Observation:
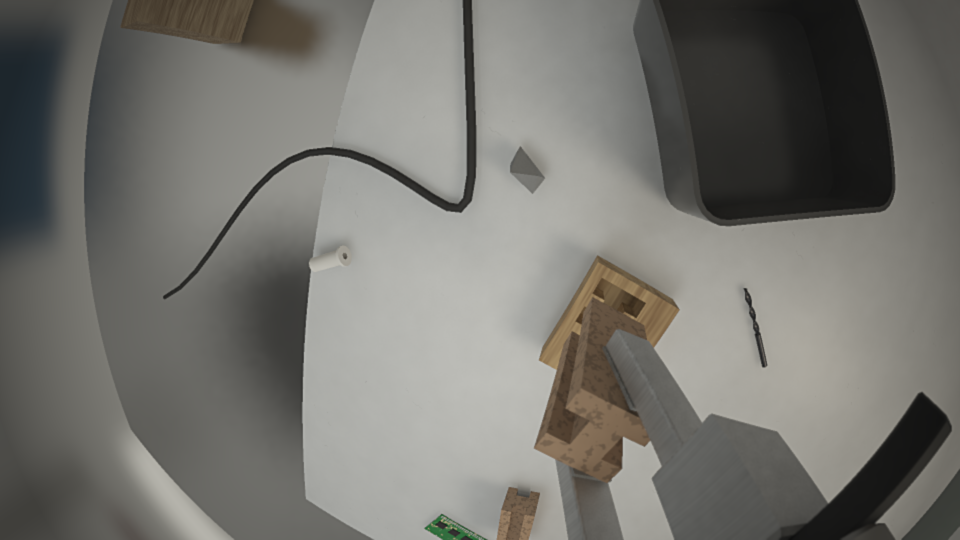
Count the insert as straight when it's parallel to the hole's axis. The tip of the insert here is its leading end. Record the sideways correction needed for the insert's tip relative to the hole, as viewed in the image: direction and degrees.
Left, 3°
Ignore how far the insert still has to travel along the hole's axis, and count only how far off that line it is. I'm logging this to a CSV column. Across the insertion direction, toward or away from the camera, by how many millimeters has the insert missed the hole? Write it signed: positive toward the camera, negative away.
4.4
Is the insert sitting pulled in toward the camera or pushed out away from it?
Pulled in toward the camera, 4.4 mm.
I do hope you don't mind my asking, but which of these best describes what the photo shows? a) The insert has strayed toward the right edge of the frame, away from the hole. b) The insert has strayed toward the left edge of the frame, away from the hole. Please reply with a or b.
b
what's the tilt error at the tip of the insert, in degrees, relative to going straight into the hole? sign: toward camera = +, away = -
+2°
